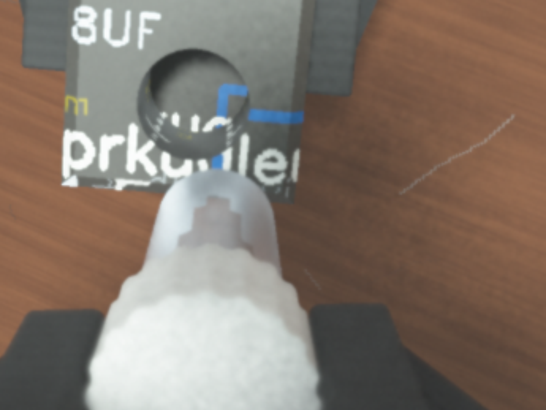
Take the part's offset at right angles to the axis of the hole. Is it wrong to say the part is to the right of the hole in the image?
No
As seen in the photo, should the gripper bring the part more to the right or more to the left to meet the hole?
It should bring it more to the left.
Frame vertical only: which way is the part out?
Toward the bottom
